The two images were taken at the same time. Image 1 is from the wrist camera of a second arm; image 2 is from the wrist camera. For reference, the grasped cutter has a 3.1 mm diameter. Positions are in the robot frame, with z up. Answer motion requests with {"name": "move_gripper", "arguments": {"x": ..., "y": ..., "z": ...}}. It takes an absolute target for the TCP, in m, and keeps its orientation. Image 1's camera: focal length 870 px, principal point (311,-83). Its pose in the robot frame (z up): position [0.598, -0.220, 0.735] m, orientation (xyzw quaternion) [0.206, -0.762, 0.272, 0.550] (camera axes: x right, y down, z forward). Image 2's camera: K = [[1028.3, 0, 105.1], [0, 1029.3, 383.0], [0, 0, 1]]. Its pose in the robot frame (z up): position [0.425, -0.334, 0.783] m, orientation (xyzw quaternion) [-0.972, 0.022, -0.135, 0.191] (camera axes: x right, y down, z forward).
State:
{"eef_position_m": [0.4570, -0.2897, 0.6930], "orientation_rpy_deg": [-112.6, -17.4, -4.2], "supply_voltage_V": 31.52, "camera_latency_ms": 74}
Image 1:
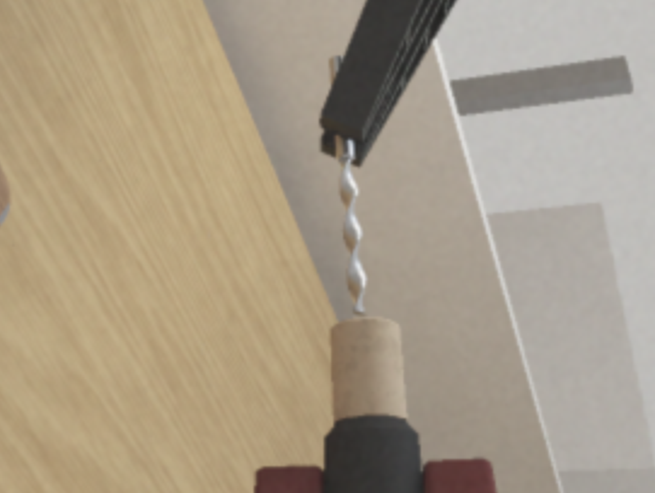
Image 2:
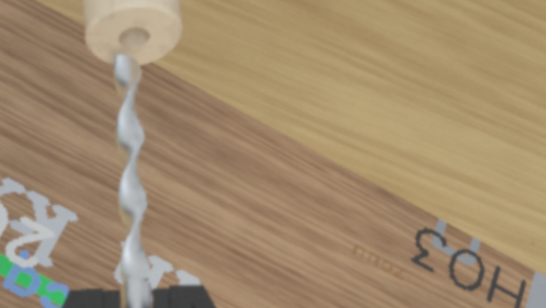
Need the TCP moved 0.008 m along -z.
{"name": "move_gripper", "arguments": {"x": 0.4570, "y": -0.2897, "z": 0.6850}}
